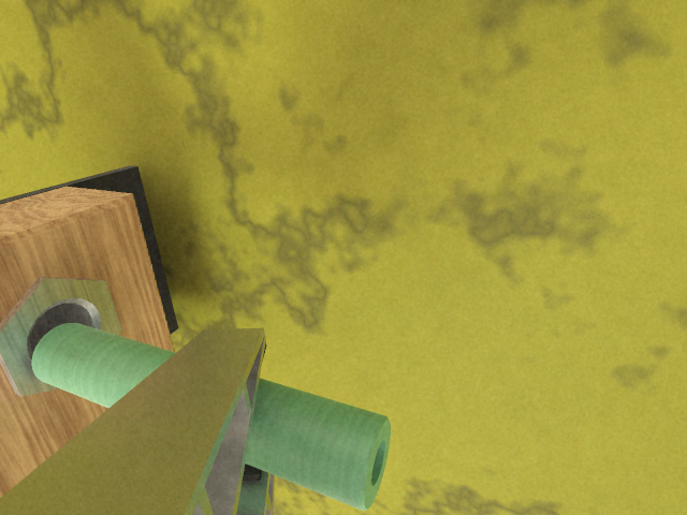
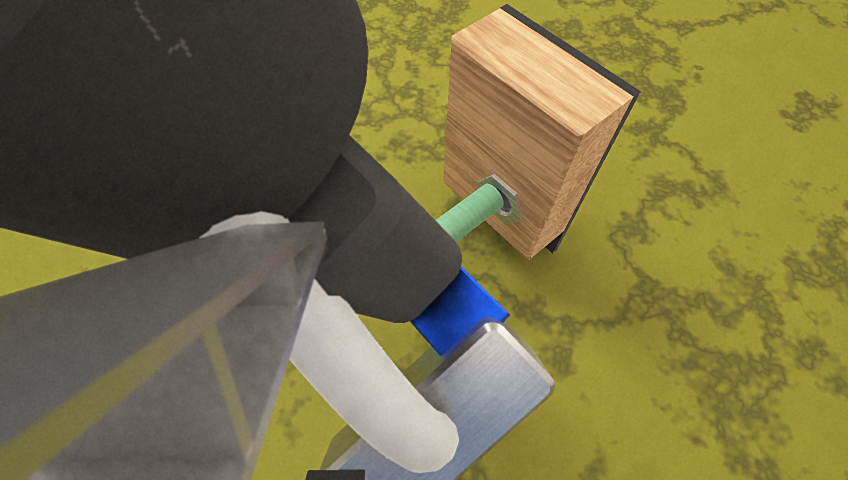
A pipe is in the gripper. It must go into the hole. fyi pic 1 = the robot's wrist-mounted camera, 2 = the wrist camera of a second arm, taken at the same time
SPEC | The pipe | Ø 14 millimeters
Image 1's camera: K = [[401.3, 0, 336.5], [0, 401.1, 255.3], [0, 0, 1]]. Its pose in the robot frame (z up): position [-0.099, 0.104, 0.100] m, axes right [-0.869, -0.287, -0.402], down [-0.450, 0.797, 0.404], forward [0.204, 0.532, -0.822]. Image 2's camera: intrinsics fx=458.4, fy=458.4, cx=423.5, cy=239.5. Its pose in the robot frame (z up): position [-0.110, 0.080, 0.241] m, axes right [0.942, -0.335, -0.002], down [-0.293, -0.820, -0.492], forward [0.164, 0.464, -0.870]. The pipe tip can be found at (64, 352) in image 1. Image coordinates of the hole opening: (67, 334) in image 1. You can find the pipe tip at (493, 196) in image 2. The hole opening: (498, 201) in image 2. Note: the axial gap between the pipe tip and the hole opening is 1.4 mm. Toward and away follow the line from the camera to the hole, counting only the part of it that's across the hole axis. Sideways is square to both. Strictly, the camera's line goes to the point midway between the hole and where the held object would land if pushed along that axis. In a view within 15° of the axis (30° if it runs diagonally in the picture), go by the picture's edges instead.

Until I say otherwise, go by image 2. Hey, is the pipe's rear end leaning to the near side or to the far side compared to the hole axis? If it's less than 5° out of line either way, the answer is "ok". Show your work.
If it were straight, the pipe would be seen about 61° from end-on
It's seen about 61° from end-on
Its rear end leans 61 - 61 = 0°
Answer: ok
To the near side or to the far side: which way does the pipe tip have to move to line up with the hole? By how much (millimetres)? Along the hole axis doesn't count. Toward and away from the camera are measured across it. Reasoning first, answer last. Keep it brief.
Image 2: tip at (493, 196), hole at (498, 201)
Image 1: tip at (64, 352), hole at (67, 334)
Let g be the gap along the axis, d the offset away from image 2's camera, and s the offset downward in image 2
s ≈ -3.8 mm
In image 2 it looks 0.6 mm out along the axis: 0.88 g + 0.48 d = 0.6
In image 1 it looks 3.9 mm across the axis (down is positive): -0.48 d - 0.88 s = 3.9
Solving: g = 1.3 mm, d = -1.2 mm
Answer: far side, 1.2 mm
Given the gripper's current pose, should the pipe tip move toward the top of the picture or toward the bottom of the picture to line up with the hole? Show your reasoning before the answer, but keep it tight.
Tip at (493, 196), hole at (498, 201)
Gap along the axis ≈ 1.4 mm
Pushed straight in, it lands at (495, 194)
Its miss has a component of 7.8 px toward the top of the picture
Scale that way ≈ 2.06 px/mm
Offset = 7.8 / 2.06 = 3.8 mm
Answer: down
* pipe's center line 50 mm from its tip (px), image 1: (245, 415)
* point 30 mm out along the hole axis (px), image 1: (164, 365)
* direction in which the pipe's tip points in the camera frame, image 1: [-0.91, -0.14, 0.38]
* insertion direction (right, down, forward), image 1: [-0.91, -0.14, 0.38]
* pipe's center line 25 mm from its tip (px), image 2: (454, 224)
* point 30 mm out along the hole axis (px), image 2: (453, 235)
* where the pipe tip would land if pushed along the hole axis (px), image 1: (60, 351)
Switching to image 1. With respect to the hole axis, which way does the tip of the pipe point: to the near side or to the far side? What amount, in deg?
0°
